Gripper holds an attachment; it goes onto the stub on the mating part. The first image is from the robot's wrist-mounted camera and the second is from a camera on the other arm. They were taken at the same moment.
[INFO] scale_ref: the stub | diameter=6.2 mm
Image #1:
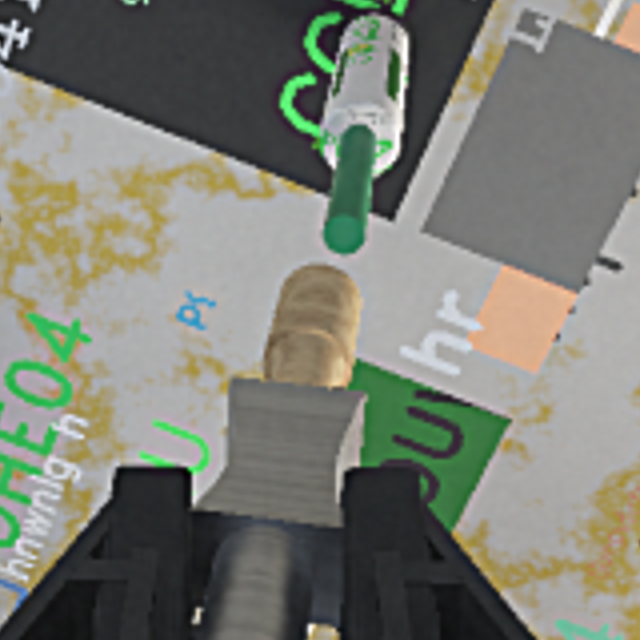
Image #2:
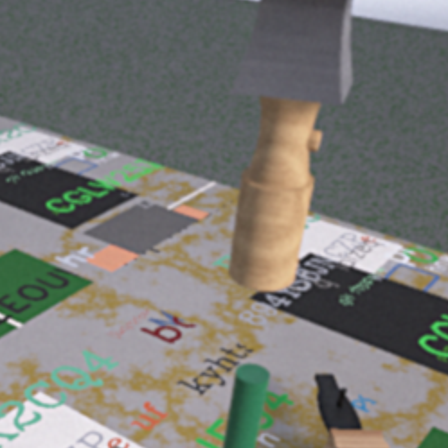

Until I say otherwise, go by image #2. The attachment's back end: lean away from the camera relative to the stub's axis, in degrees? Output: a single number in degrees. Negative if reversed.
0
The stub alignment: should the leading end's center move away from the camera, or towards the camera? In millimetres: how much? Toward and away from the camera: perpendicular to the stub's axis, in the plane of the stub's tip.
0 mm
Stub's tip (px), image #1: (343, 235)
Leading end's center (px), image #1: (320, 299)
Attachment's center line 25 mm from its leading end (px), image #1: (299, 404)
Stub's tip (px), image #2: (252, 373)
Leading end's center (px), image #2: (260, 275)
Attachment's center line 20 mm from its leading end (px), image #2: (280, 156)
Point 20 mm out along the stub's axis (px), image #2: (271, 275)
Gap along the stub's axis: 20 mm
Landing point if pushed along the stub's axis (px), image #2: (243, 371)
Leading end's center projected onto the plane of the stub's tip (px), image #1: (332, 234)
